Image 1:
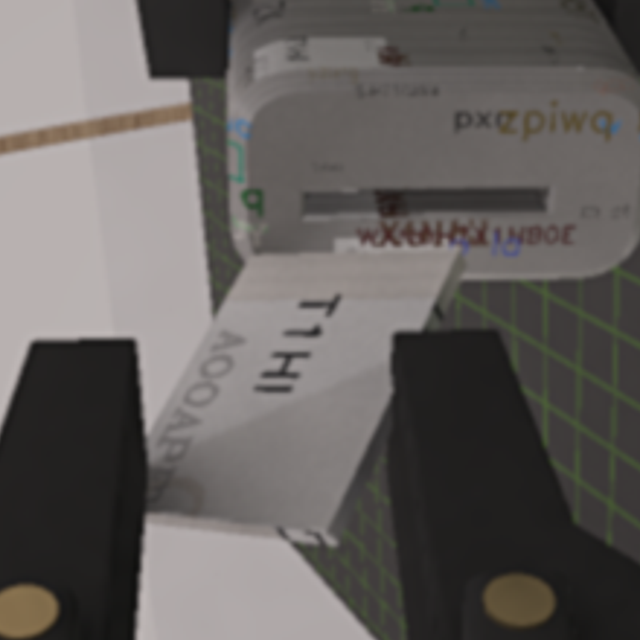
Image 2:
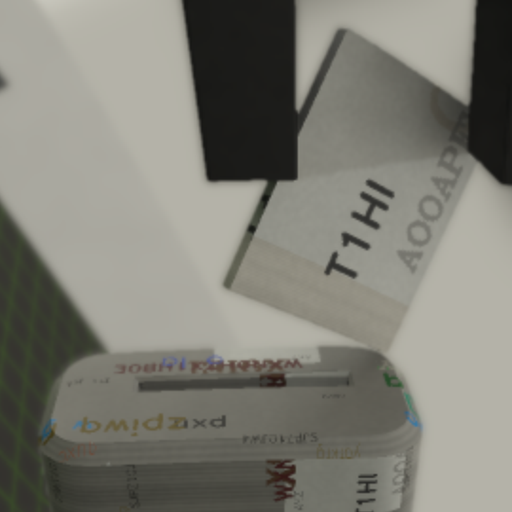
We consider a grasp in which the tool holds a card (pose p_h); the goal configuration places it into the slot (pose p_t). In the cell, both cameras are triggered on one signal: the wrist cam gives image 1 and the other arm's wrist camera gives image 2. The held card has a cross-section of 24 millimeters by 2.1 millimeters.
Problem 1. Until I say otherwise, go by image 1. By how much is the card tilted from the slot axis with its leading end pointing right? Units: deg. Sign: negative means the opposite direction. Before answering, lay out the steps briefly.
Leading end at (355, 258)
30 mm back along its center line: (224, 507)
If it were straight, that would be at (380, 455)
The difference has a component of 171.2 px left
At about 12.1 px/mm, that's 171.2 / 12.1 = 14.1 mm
Its back end leans asin(14.1 / 30) = 28° that way, so its leading end points right
=> 28
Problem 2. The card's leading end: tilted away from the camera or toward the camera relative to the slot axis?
toward
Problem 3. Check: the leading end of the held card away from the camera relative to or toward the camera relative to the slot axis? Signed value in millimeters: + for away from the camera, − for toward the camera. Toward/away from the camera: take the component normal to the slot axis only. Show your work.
Image 1: leading end at (355, 258), slot at (429, 203)
Image 2: leading end at (309, 321), slot at (243, 380)
Let g be the gap along the axis, d the offset away from image 1's camera, and s the offset to the right in image 1
s ≈ -8.1 mm
In image 1 it looks 3.6 mm out along the axis: 0.5 g + 0.87 d + 0.05 s = 3.6
In image 2 it looks 6.7 mm out along the axis: 0.87 g + 0.48 d - 0.1 s = 6.7
Solving: g = 6.2 mm, d = 1.0 mm
=> 1.0
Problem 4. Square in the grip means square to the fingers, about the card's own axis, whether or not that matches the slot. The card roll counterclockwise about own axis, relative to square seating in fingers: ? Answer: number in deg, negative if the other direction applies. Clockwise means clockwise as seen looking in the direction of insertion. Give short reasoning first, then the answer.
Across its leading end, its midline runs from (256, 261) to (464, 255)
Square in the fingers, that would run from (242, 221) to (471, 297)
So it's rolled about 28° counterclockwise
=> 28
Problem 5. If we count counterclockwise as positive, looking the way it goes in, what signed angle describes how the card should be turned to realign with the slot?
-24°
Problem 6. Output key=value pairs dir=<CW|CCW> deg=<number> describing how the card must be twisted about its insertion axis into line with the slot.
dir=CW deg=24
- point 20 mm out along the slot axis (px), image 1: (454, 313)
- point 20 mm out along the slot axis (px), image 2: (239, 218)
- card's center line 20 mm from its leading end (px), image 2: (380, 166)
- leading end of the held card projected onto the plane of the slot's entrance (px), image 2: (308, 368)
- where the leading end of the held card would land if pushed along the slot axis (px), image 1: (350, 226)
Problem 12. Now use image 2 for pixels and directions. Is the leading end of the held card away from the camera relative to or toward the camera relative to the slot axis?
away
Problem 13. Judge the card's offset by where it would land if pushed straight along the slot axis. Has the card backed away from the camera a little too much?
Yes
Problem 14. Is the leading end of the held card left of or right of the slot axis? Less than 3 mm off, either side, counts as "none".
right
